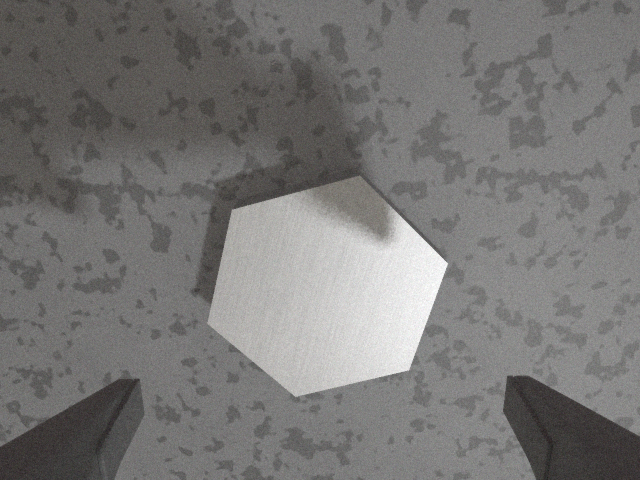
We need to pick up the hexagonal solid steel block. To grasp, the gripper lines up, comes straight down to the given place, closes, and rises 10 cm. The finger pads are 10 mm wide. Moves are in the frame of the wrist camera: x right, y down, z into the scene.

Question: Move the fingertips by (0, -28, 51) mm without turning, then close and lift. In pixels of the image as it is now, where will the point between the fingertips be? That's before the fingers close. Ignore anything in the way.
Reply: (323, 268)

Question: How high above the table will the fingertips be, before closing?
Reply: 8 mm

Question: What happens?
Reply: It's held firmly, and lifts cleanly.

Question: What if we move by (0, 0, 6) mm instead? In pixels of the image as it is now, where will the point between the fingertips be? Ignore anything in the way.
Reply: (323, 387)

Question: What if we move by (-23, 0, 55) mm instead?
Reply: (256, 348)
